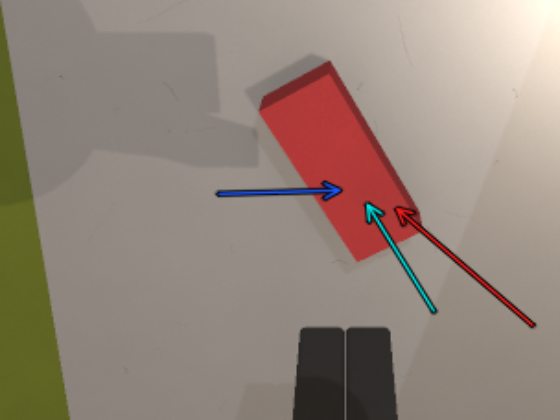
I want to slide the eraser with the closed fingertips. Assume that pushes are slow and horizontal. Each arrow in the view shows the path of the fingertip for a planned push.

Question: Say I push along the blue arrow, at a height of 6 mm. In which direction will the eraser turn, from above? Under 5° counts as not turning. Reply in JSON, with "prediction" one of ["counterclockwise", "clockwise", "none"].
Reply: {"prediction": "counterclockwise"}
